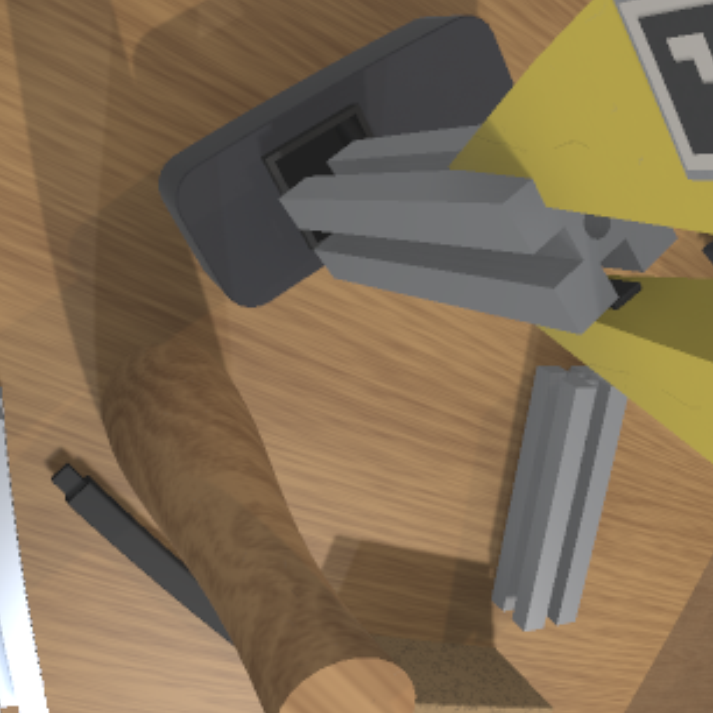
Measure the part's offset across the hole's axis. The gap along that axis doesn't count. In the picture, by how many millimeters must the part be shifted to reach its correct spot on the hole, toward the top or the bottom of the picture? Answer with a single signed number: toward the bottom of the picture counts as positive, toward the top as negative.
-5 mm

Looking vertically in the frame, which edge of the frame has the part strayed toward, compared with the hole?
The bottom edge

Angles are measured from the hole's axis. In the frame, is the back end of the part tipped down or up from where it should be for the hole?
up

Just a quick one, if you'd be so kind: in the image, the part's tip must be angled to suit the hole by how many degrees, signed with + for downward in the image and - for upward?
-8°

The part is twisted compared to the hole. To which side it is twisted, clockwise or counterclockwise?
Counterclockwise

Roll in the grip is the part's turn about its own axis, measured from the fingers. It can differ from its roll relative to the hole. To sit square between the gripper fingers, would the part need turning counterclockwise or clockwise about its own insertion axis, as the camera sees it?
Clockwise

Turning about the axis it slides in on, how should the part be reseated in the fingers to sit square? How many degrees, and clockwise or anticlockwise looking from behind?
5 degrees clockwise

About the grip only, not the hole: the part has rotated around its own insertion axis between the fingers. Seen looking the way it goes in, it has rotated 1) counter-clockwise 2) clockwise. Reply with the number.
1
